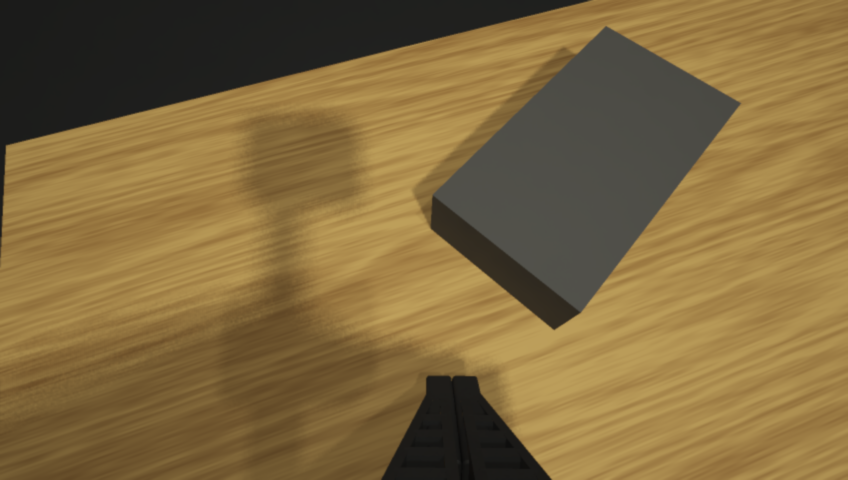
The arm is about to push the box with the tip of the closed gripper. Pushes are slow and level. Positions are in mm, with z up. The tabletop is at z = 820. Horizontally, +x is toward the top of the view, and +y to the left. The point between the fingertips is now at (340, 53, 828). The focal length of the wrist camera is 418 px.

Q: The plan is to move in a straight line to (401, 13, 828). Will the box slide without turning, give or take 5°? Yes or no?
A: Yes

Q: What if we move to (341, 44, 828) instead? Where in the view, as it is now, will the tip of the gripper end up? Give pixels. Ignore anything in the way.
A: (479, 385)

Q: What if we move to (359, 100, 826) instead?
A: (309, 329)

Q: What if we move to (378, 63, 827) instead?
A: (420, 274)
